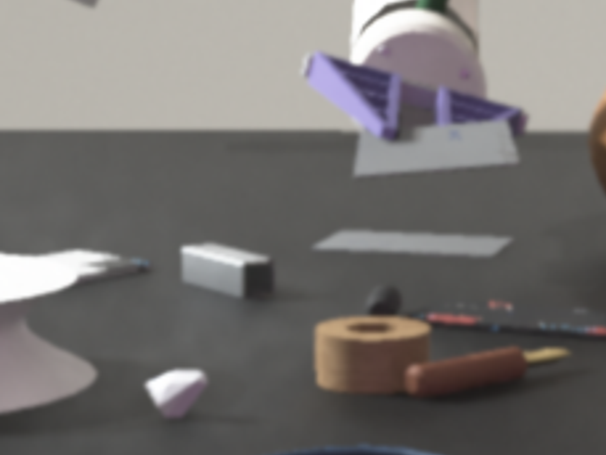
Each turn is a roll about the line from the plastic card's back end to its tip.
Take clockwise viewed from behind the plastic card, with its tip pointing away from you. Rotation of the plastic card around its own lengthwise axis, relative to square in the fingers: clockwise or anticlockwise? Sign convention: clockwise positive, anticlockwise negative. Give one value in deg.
+20
